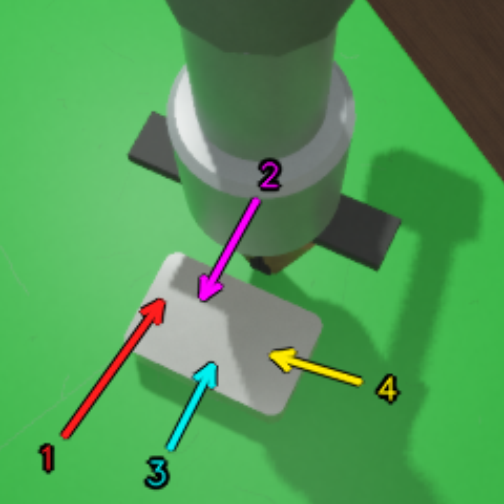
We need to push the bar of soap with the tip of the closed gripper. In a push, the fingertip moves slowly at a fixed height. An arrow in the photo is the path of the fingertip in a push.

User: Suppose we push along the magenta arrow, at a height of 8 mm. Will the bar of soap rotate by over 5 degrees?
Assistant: Yes
